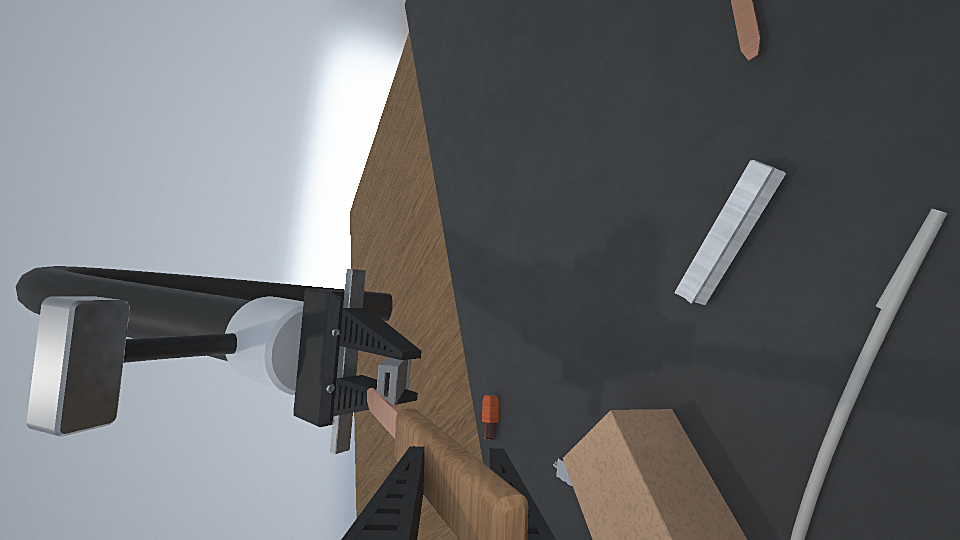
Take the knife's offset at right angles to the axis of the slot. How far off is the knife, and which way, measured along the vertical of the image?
4.4 mm toward the bottom

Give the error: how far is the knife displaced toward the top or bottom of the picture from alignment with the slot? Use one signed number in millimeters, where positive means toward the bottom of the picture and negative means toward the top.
+4.4 mm

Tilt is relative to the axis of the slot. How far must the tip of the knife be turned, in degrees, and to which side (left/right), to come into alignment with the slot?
25 degrees, right

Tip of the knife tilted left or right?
Left

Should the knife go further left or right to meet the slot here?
right

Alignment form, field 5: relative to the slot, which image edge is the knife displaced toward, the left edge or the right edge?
Left edge

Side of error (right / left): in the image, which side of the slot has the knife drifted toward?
Left
